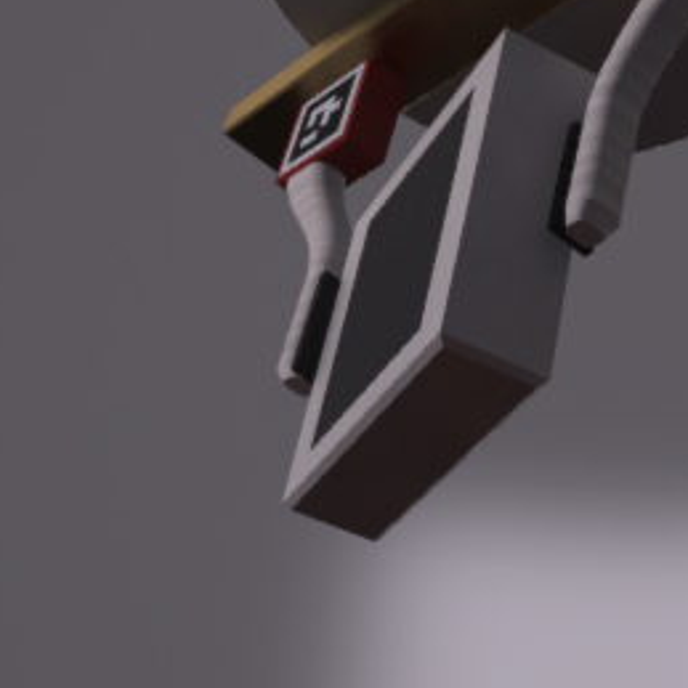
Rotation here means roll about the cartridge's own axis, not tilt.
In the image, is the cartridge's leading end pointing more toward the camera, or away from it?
Toward
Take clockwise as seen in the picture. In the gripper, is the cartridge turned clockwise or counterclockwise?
Counterclockwise
